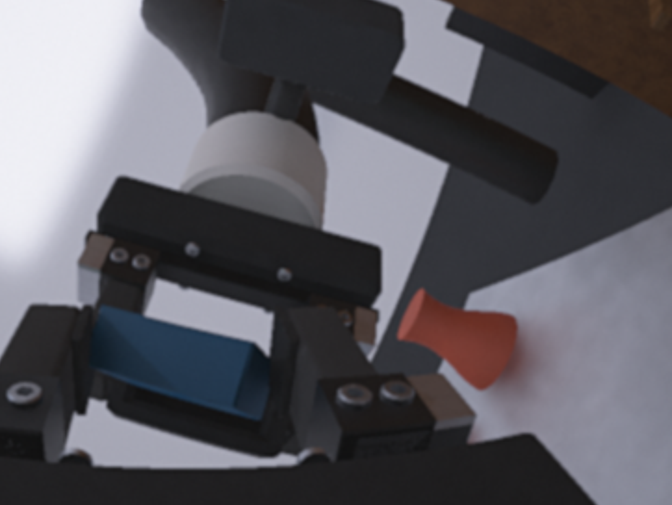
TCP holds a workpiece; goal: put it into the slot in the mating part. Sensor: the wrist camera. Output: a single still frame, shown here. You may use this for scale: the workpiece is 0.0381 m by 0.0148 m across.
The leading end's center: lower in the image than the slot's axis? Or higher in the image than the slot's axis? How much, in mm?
higher, 2.3 mm

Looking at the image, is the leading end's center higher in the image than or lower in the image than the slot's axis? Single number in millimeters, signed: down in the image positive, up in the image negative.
-2.3

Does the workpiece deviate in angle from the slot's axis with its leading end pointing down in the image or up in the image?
down

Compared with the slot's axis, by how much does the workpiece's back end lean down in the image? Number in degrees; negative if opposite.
-2
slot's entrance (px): (205, 389)

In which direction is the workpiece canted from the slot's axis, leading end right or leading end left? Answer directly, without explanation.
right

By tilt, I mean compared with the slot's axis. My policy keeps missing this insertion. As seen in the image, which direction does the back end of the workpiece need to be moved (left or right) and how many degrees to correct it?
Right, 21 degrees
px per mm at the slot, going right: 3.5

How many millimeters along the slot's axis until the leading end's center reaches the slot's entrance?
Hard to tell when looking along the axis: about 11 to 28 mm. A side view would help.

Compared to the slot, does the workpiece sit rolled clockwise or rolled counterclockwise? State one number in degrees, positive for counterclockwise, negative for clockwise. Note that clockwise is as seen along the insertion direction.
-1
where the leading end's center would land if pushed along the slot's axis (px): (197, 382)
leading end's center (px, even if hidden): (200, 375)

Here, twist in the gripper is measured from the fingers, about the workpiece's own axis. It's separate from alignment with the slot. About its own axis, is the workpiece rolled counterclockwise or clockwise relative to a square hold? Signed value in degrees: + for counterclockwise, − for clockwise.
-18
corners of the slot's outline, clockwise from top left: (148, 343), (279, 380), (264, 434), (130, 396)
